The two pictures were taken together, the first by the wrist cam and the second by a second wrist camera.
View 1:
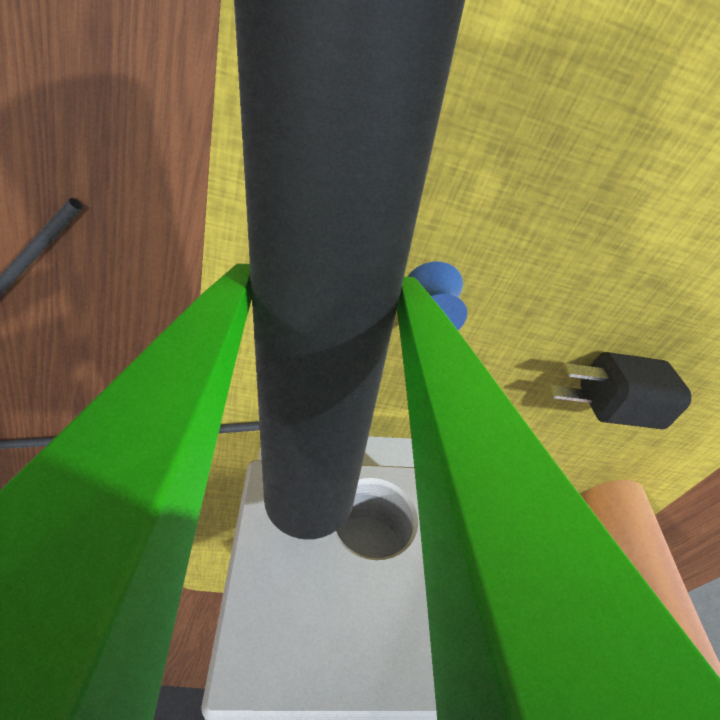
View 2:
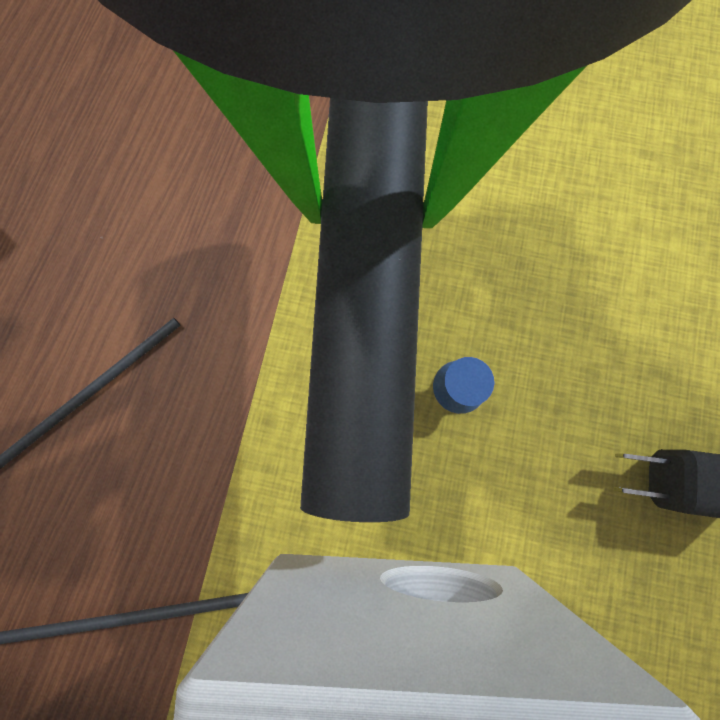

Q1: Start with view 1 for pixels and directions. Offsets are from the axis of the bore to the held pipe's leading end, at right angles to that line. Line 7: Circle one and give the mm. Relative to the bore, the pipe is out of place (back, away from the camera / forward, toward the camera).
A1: Forward, toward the camera, 7 mm
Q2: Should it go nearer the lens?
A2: No
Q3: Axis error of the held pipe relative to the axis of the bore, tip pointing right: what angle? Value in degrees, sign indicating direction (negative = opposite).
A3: -1
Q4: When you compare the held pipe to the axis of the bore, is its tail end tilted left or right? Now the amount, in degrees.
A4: 1° right
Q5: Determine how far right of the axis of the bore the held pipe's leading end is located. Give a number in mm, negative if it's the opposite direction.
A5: -23
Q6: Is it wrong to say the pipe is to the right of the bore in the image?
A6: Yes
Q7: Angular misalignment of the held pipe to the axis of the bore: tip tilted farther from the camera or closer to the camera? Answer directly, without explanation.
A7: Farther
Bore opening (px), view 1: (374, 516)
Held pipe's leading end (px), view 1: (309, 495)
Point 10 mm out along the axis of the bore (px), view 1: (377, 501)
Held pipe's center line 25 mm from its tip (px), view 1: (313, 452)
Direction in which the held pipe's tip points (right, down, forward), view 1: [-0.12, 0.70, 0.70]
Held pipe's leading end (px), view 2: (354, 509)
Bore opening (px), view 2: (440, 581)
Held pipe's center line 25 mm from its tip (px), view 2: (360, 416)
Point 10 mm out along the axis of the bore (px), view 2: (440, 542)
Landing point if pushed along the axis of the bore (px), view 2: (351, 581)
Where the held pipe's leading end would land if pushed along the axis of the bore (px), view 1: (307, 523)
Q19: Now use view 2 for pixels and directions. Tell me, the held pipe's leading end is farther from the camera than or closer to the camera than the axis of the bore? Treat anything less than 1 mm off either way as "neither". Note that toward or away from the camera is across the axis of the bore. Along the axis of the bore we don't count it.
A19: Closer
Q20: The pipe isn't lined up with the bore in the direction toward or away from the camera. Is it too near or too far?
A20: Too near
